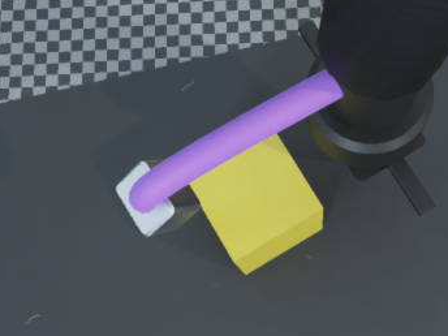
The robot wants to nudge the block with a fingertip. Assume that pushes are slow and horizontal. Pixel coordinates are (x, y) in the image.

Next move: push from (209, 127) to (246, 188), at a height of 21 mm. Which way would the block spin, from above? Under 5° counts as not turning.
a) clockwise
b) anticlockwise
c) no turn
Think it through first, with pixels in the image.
In the image, it goes mostly down.
The center of mass is at (257, 204). Projected to the push's height, it's at (259, 208).
The push's line passes through the center of mass.
Pushing down, through the center of mass, slides it with almost no turn.
Answer: c
